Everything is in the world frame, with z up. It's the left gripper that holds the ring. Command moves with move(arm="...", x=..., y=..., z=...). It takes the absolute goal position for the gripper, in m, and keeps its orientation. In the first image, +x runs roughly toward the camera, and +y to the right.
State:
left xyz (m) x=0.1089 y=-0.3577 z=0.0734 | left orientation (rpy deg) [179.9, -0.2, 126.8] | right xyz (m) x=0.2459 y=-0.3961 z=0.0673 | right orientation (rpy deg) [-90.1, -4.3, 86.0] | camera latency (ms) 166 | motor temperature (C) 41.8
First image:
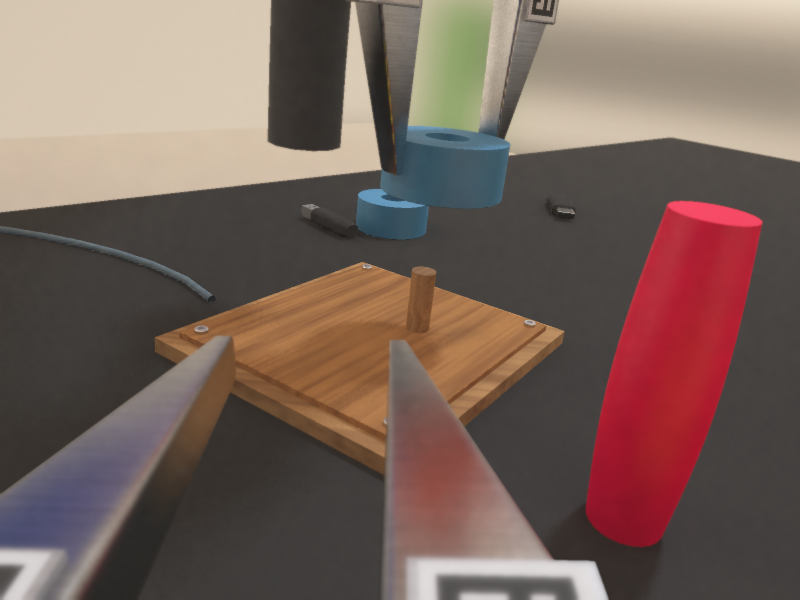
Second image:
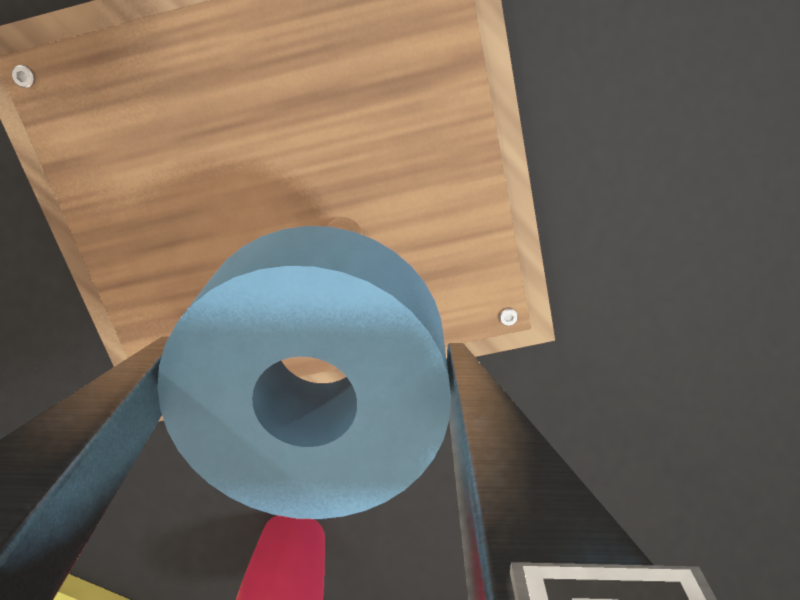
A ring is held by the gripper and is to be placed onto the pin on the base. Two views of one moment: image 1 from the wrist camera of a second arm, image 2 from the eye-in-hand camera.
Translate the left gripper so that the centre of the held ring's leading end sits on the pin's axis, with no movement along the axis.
move(arm="left", x=0.1067, y=-0.3600, z=0.0734)
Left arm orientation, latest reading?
[179.9, -0.2, 126.8]
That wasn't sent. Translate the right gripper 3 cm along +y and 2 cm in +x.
move(arm="right", x=0.2659, y=-0.3661, z=0.0673)
